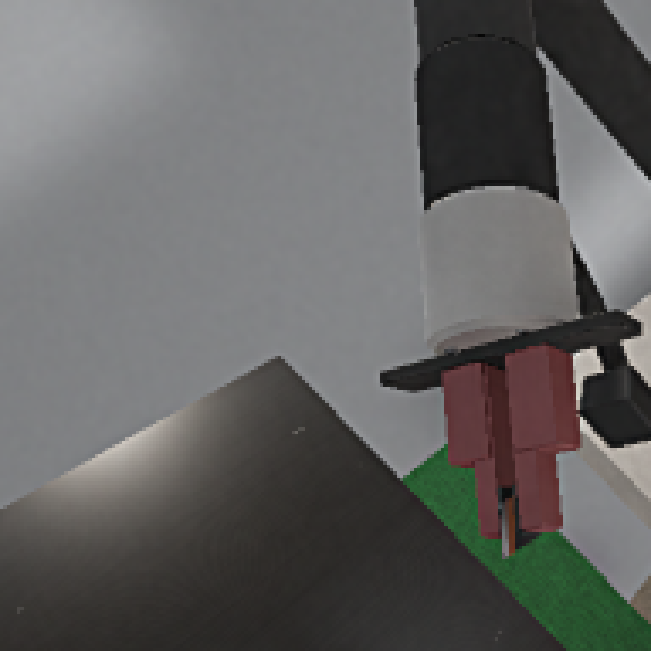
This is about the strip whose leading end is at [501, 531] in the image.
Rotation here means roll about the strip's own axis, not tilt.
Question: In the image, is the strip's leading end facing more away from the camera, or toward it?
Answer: toward
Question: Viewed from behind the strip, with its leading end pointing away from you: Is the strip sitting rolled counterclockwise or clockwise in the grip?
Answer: counterclockwise
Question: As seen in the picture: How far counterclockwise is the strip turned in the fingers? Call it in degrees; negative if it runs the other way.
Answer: -16
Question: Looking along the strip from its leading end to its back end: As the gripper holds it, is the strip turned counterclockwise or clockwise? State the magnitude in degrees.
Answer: 16° clockwise
